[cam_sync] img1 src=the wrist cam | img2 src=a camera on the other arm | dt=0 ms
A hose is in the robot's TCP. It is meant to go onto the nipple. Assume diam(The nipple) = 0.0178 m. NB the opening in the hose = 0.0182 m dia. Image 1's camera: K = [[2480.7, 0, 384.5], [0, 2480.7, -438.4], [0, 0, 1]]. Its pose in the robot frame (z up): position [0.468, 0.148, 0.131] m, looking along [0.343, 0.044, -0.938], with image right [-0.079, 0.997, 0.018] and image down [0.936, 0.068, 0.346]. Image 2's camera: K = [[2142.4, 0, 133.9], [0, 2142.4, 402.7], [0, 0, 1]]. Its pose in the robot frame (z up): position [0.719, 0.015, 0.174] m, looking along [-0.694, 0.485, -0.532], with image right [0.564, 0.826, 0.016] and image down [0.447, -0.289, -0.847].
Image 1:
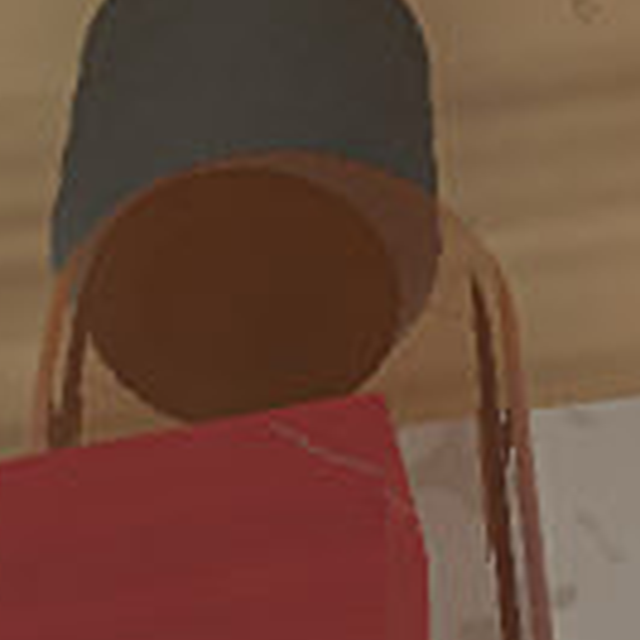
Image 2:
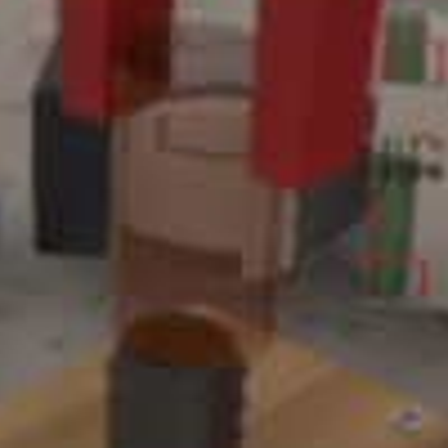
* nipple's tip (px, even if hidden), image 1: (242, 302)
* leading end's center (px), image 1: (282, 349)
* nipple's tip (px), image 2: (177, 339)
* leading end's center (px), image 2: (194, 325)
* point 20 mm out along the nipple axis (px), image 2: (181, 193)
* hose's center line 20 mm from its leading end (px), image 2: (199, 178)
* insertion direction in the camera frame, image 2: [-0.02, 0.85, 0.53]
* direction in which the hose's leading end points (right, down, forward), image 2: [-0.02, 0.85, 0.53]
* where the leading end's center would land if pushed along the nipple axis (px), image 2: (193, 338)
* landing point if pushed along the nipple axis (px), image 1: (283, 321)
